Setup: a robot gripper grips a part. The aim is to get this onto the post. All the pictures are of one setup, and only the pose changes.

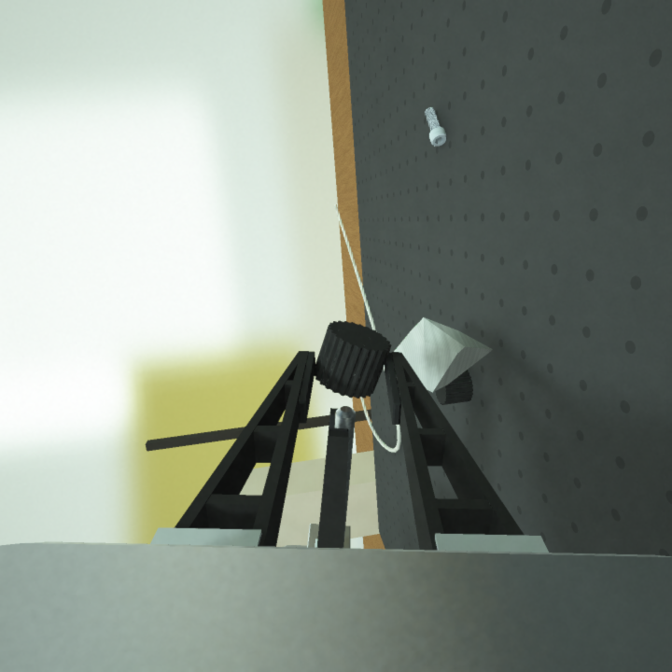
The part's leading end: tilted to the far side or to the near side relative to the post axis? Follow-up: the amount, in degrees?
Near side, 1°
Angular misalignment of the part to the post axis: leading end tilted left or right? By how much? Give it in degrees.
Left, 14°
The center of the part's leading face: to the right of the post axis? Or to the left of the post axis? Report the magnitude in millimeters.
Left, 1.5 mm
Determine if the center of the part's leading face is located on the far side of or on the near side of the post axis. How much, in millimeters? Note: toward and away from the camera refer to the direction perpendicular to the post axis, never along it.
Near side, 1.6 mm
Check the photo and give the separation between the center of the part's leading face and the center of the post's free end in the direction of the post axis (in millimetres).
11.6 mm

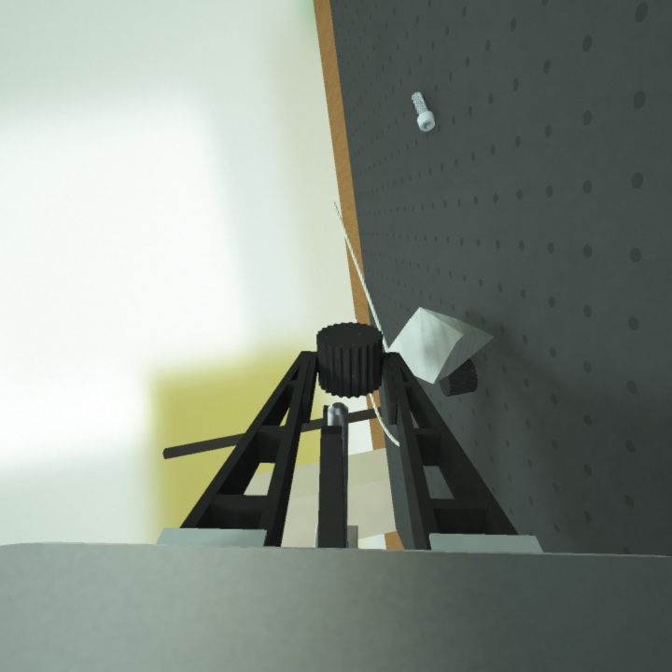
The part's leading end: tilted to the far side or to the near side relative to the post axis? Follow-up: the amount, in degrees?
Far side, 2°
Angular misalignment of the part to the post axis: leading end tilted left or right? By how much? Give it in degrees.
Right, 2°
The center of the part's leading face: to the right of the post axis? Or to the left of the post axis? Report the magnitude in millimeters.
Right, 3.8 mm
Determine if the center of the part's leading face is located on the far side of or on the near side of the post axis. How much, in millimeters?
Far side, 3.5 mm
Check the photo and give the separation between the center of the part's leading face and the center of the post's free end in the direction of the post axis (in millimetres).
7.0 mm

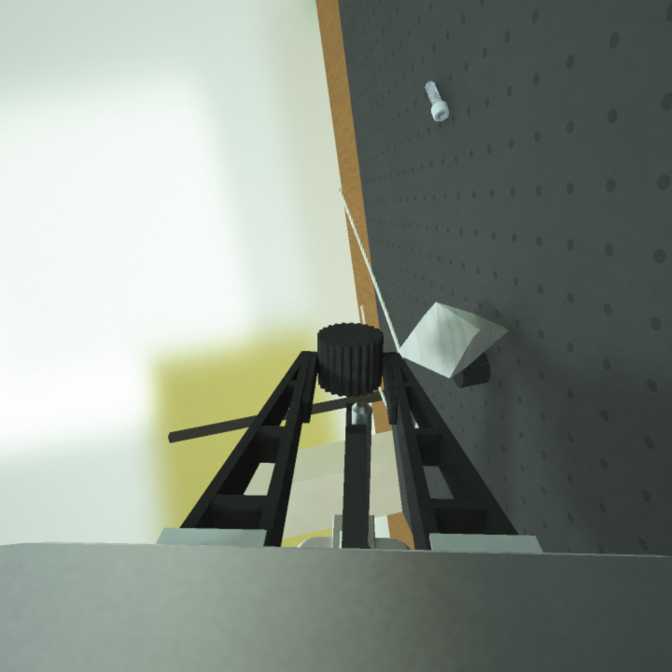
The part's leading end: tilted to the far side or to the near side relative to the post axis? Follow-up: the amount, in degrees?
Near side, 2°
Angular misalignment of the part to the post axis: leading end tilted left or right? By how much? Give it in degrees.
0°
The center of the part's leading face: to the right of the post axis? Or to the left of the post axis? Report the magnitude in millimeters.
Left, 4.2 mm
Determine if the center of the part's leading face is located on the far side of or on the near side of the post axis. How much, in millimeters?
Far side, 0.9 mm
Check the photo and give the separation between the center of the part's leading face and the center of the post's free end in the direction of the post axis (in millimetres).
8.1 mm

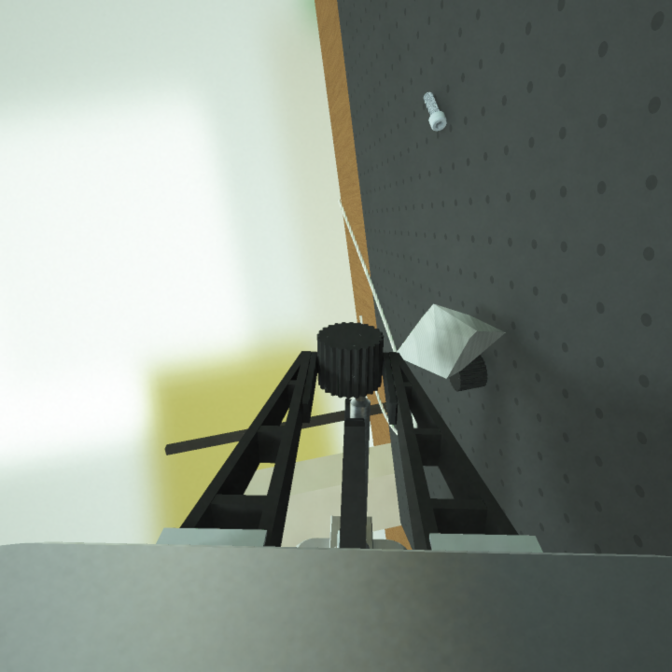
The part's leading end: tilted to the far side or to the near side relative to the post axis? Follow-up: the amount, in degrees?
Far side, 3°
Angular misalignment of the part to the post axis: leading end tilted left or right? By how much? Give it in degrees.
0°
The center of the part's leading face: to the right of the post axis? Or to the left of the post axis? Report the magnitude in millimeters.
Left, 3.8 mm
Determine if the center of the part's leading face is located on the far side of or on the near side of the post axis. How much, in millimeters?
Near side, 2.3 mm
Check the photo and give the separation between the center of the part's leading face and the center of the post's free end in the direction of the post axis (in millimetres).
7.8 mm

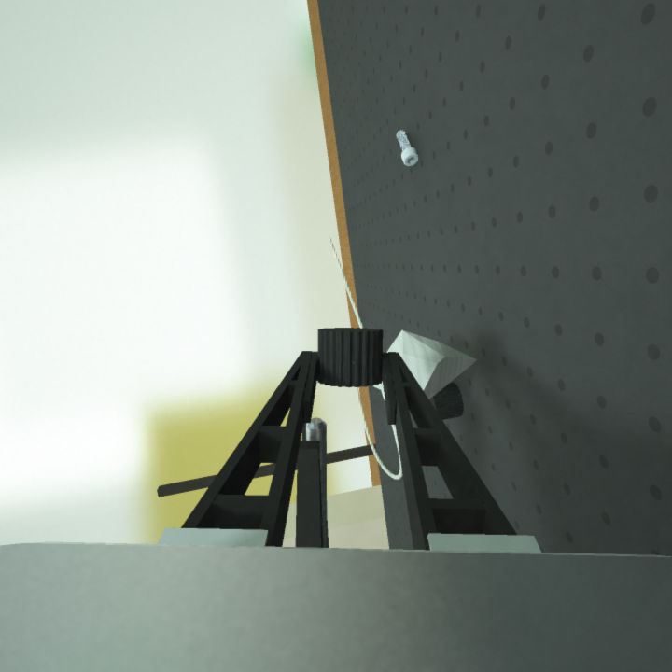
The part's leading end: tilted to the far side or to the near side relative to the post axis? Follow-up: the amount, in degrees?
Near side, 13°
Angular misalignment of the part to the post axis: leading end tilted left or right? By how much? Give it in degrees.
0°
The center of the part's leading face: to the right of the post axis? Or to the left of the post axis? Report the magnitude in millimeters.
Right, 11.0 mm
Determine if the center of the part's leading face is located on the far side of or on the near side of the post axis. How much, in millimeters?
Near side, 0.5 mm
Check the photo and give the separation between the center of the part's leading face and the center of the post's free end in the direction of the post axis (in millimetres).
14.4 mm

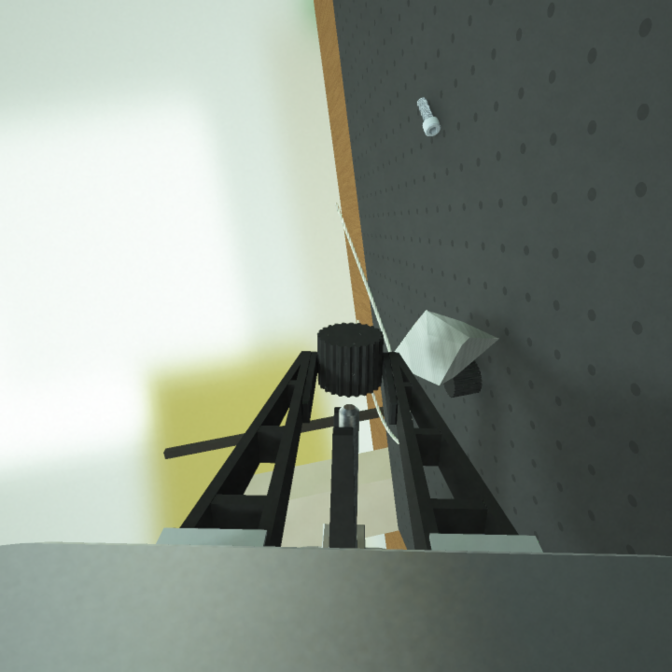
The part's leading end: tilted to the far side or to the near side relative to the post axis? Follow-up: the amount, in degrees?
0°
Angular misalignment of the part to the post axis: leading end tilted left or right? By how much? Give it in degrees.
0°
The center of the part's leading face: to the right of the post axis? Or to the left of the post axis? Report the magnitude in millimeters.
0.0 mm
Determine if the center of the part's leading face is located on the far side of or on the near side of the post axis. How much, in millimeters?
0.0 mm
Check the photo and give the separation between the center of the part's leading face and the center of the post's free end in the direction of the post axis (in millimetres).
9.7 mm
